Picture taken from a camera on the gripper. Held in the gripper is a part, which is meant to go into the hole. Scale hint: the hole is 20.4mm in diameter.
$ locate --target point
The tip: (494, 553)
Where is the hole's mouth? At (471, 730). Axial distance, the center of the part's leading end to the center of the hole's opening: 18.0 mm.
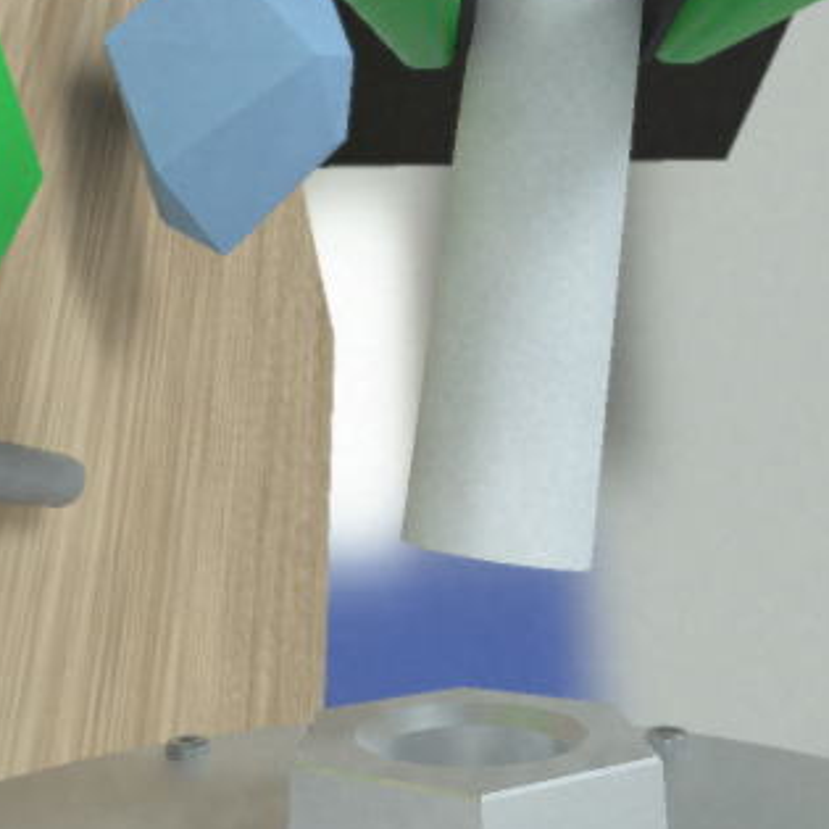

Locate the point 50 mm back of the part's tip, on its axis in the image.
(546, 110)
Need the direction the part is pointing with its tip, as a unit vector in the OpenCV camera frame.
[-0.14, 0.96, -0.23]
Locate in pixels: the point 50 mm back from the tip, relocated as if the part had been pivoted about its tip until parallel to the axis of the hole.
(478, 106)
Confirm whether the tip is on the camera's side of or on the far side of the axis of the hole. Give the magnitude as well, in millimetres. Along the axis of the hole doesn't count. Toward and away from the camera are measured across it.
camera's side, 4.0 mm
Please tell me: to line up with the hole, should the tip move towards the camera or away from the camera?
away
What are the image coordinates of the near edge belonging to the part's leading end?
(496, 561)
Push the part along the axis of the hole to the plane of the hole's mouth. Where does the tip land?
(500, 741)
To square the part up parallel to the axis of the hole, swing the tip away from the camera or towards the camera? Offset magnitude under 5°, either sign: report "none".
none
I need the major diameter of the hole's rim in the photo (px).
195 px
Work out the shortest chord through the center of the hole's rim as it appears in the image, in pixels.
54 px
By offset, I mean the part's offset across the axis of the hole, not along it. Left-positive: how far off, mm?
-3.0 mm
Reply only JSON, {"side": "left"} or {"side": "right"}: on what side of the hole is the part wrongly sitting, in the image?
{"side": "right"}
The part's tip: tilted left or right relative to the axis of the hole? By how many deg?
left, 9°
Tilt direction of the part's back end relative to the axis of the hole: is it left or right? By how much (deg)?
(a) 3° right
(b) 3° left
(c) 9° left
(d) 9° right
d
